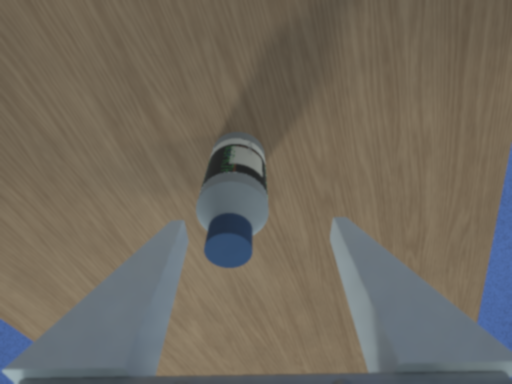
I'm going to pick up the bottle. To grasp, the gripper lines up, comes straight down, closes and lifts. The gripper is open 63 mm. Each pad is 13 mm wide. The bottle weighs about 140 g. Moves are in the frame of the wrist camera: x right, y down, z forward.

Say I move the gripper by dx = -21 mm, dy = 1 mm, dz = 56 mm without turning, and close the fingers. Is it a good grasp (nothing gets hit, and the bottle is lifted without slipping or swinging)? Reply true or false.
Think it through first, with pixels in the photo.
Open fingertips: (175, 220) and (274, 218)
Their height above the table: 100 mm
Way in: clear.
The fingers overlap it by 23 mm from their tips.
Width at the pads: 31 mm
Once gripped, the pads press on it about 20° from head-on.
Weight: about 140 g
Center of mass: (235, 186), 5 mm horizontally from the middle of where it's gripped
The pads can hold that.
Answer: true
